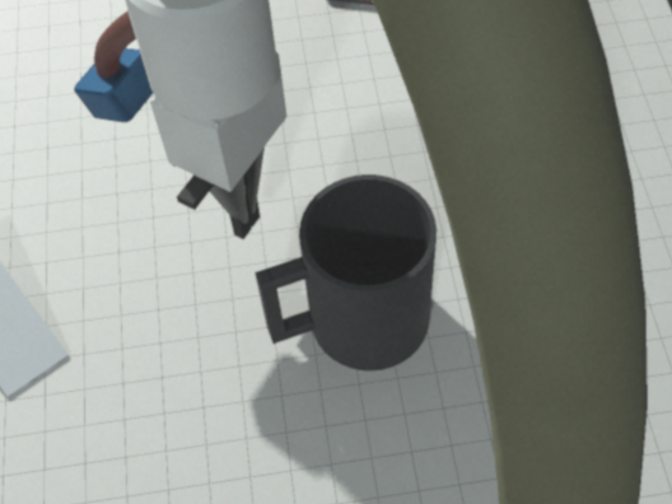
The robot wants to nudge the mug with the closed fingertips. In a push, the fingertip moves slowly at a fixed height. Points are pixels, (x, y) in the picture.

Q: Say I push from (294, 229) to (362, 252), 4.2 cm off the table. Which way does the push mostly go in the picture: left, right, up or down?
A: right

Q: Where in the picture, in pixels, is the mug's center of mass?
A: (359, 285)

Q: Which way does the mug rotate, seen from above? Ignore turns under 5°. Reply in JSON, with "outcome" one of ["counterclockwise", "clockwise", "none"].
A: {"outcome": "clockwise"}
